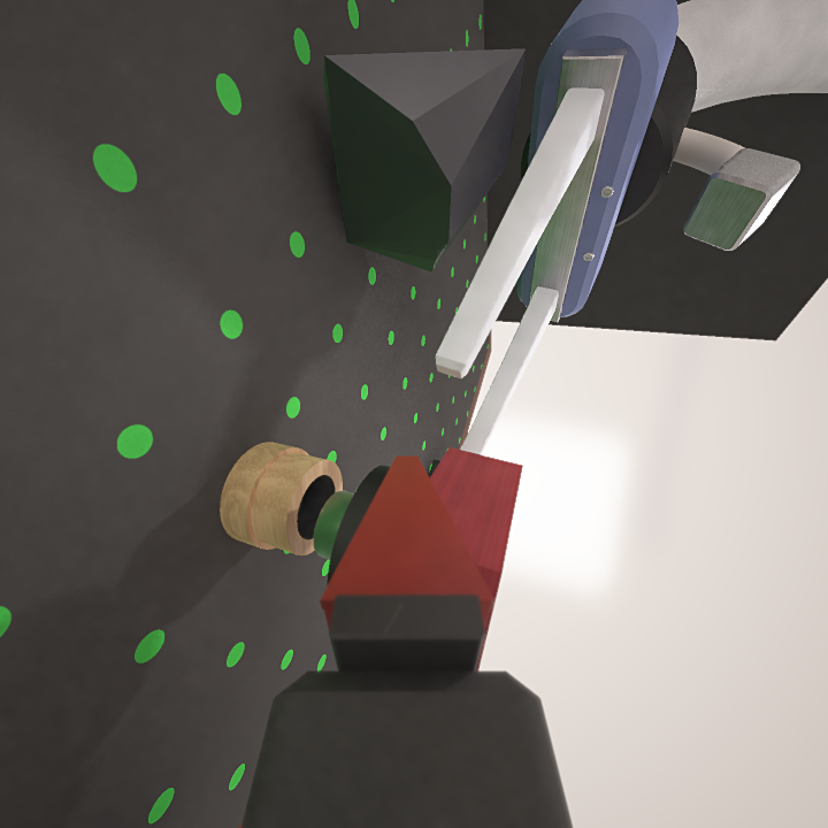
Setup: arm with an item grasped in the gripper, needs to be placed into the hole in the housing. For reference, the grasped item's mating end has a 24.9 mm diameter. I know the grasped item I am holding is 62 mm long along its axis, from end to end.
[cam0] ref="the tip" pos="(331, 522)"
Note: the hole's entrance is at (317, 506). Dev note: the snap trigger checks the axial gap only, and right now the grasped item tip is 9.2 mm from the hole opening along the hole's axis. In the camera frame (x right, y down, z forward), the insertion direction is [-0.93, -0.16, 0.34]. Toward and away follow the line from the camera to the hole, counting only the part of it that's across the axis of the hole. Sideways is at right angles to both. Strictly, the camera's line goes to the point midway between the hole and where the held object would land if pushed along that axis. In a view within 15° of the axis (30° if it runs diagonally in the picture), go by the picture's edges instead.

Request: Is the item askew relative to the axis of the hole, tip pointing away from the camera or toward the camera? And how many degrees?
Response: Toward, 3 degrees
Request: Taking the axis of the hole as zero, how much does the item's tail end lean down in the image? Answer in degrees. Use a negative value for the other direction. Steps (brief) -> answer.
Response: Tip at (331, 522)
50 mm back along its center line: (461, 566)
If it were straight, that would be at (461, 561)
The difference has a component of 5.7 px down in the image
At about 3.2 px/mm, that's 5.7 / 3.2 = 1.8 mm
Its tail end leans asin(1.8 / 50) = 2° that way, so its tip points up in the image
=> 2
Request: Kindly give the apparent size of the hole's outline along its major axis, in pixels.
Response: 68 px
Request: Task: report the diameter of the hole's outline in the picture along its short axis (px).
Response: 33 px
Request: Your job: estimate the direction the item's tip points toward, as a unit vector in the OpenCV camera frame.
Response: [-0.93, -0.21, 0.31]
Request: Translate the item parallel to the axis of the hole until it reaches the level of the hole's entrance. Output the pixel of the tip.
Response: (310, 515)
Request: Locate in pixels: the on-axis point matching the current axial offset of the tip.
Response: (337, 512)
